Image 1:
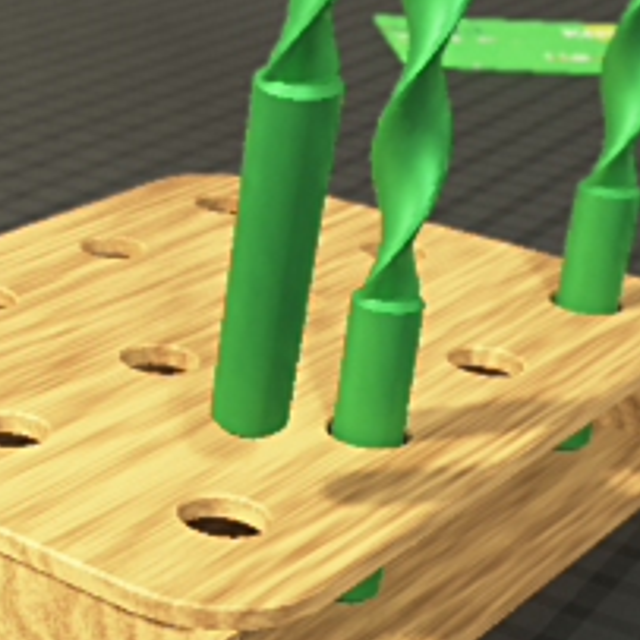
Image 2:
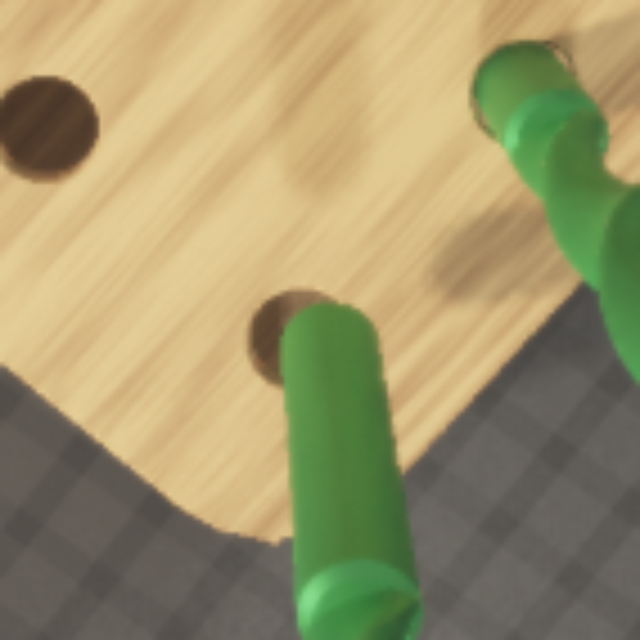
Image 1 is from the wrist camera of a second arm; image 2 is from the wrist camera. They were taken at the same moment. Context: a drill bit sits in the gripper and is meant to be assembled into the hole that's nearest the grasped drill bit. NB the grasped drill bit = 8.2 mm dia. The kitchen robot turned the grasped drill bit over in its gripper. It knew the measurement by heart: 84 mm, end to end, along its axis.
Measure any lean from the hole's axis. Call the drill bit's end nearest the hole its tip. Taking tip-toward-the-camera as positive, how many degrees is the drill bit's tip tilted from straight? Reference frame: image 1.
-8 degrees

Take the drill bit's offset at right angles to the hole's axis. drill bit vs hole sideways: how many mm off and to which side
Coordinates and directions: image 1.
1.3 mm, right

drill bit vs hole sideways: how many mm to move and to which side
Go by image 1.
1.3 mm, left

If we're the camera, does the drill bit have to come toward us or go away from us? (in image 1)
toward us
